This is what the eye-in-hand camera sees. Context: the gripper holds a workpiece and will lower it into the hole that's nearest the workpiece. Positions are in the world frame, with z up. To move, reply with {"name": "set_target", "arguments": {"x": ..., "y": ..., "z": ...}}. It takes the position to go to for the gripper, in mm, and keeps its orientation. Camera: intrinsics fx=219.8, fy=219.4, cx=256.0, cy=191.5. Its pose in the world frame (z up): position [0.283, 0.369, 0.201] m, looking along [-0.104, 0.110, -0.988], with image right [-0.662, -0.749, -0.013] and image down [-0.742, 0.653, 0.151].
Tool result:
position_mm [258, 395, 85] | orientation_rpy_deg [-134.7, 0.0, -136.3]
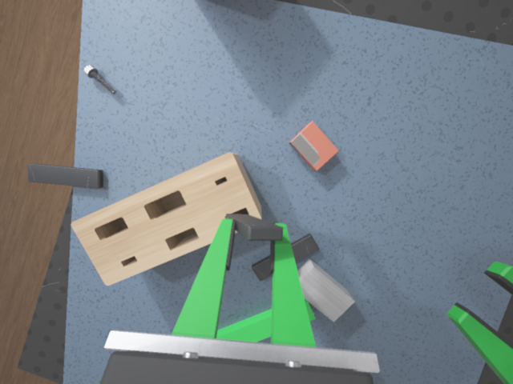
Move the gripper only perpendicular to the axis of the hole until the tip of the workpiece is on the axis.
{"name": "set_target", "arguments": {"x": 259, "y": 394, "z": 85}}

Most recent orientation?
[-134.7, 0.0, -136.3]
